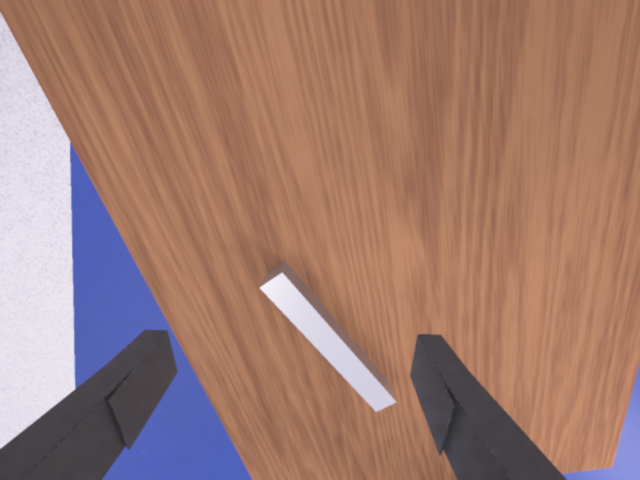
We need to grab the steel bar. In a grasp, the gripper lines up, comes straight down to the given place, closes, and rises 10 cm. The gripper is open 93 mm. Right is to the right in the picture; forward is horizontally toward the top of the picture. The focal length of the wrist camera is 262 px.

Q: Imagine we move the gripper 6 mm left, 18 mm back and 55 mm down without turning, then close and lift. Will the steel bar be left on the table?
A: No

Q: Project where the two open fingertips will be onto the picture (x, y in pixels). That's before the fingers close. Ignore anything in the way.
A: (217, 305) and (370, 308)

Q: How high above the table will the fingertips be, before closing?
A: 7 mm
